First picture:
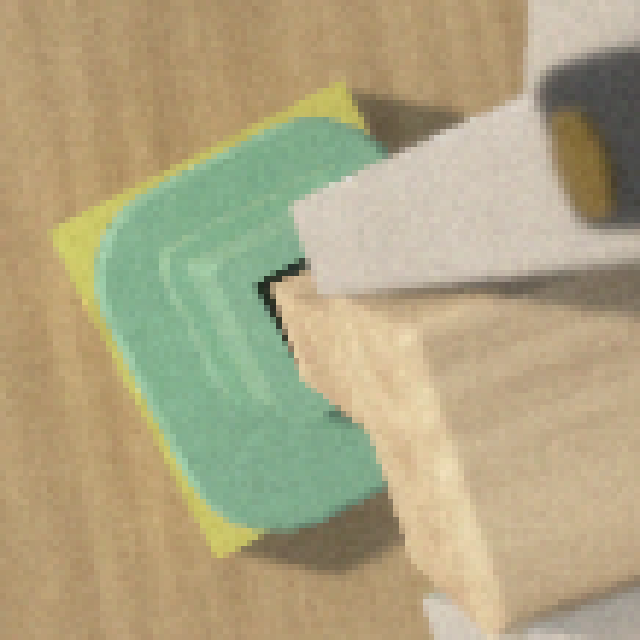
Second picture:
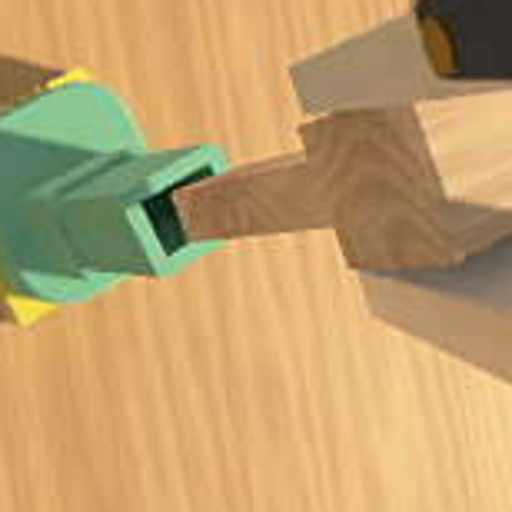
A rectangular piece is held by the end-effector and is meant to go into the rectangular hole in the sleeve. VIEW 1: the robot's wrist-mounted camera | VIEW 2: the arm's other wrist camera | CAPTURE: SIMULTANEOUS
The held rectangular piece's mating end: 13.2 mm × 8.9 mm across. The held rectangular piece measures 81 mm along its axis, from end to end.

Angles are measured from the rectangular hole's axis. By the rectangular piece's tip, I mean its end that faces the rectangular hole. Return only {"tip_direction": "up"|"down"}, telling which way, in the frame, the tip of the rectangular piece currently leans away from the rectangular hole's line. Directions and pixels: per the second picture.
{"tip_direction": "down"}

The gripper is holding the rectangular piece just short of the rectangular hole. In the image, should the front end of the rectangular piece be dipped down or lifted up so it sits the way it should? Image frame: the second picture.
up

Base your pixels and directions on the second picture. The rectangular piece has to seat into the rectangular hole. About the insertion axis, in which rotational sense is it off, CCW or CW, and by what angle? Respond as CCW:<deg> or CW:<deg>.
CW:8

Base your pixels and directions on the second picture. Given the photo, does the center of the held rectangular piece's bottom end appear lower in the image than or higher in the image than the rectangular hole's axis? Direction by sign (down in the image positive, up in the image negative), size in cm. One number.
-0.06

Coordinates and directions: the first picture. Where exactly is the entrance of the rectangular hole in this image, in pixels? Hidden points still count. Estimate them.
x=351, y=298

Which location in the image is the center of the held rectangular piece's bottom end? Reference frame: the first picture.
x=354, y=307

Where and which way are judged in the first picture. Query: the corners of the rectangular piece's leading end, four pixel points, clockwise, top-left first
x=278, y=289, x=403, y=245, x=429, y=325, x=305, y=368

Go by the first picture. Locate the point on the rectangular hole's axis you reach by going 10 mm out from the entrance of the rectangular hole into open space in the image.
x=367, y=301

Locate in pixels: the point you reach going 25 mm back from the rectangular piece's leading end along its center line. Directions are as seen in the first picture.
x=407, y=332

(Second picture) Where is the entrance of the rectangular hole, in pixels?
x=188, y=209

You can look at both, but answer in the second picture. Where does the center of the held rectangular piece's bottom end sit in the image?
x=212, y=204

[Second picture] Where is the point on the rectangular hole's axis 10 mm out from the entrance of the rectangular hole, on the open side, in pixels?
x=210, y=208

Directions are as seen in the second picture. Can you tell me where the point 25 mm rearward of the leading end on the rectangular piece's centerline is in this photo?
x=274, y=193

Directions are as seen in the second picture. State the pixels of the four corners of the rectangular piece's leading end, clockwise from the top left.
x=173, y=195, x=234, y=172, x=249, y=213, x=189, y=238

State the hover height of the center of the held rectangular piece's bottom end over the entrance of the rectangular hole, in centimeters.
0.85

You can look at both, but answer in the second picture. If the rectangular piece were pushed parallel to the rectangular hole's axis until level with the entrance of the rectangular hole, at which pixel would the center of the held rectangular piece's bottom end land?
x=193, y=205

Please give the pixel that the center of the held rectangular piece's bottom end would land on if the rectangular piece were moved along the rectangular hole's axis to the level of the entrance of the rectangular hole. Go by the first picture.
x=341, y=304

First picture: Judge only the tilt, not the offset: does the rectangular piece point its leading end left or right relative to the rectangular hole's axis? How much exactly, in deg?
1° left

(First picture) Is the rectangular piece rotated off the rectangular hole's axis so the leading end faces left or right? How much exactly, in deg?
1° left

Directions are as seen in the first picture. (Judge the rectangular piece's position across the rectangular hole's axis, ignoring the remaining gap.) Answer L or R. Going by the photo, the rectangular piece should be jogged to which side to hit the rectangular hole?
R

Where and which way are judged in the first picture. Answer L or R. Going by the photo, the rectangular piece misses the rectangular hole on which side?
L
